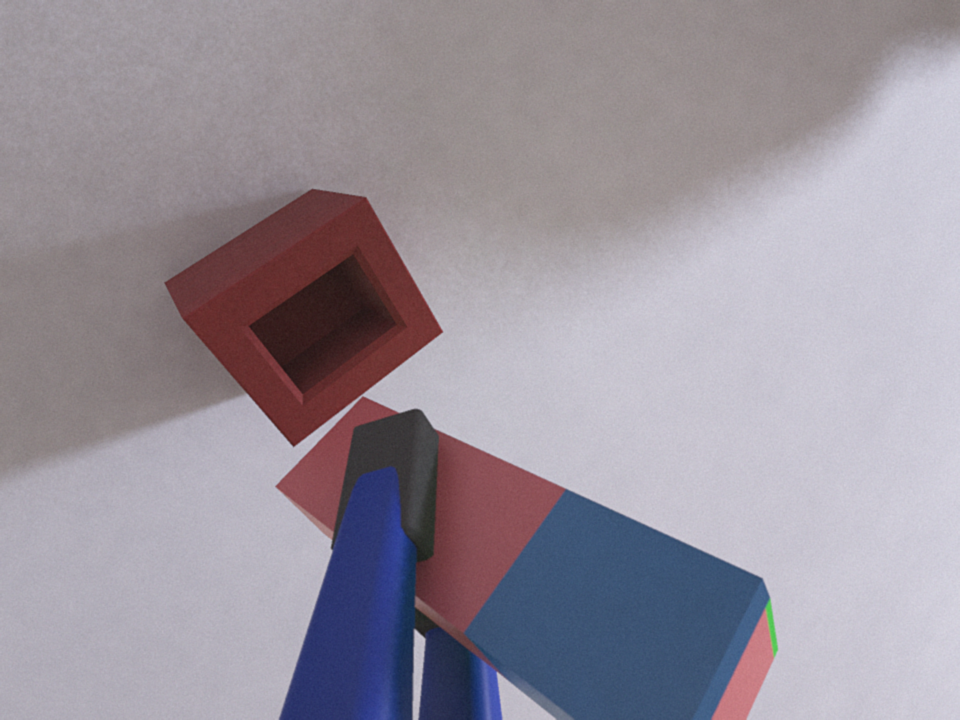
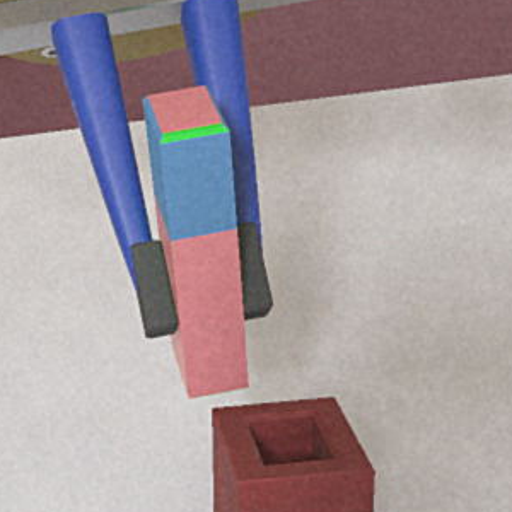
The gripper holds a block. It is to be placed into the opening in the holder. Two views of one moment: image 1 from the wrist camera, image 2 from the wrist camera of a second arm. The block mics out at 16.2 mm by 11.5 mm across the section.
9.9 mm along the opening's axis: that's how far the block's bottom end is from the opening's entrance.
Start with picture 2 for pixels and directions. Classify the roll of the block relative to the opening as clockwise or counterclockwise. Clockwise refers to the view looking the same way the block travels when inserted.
Counterclockwise
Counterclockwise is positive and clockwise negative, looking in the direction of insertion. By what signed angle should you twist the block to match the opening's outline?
-2°
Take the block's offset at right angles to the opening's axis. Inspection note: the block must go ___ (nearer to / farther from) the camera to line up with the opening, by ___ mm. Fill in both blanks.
Nearer to, 8.2 mm
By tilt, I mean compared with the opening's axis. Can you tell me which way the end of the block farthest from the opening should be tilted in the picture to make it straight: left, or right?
Right
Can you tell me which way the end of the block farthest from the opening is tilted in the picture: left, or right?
Left
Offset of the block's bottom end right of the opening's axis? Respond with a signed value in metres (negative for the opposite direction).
-0.0150
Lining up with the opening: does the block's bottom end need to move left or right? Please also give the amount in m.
0.0150 m right
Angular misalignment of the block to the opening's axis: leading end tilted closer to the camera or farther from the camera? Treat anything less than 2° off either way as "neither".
Farther
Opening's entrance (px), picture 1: (329, 326)
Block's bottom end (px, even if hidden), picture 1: (339, 462)
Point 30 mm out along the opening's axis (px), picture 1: (419, 393)
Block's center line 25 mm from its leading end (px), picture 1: (462, 538)
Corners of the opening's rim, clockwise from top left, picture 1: (249, 327), (355, 254), (399, 325), (304, 396)
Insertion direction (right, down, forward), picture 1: [-0.52, -0.29, 0.81]
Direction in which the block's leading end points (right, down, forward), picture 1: [-0.70, -0.22, 0.68]
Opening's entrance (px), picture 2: (289, 436)
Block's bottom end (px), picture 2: (210, 370)
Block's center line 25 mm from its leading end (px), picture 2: (199, 261)
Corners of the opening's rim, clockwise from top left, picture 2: (246, 417), (312, 411), (335, 456), (264, 462)
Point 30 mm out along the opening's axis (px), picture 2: (291, 288)
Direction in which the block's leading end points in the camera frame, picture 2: [0.10, 0.76, 0.64]
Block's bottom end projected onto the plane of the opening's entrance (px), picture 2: (211, 416)
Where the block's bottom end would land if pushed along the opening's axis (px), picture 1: (318, 435)
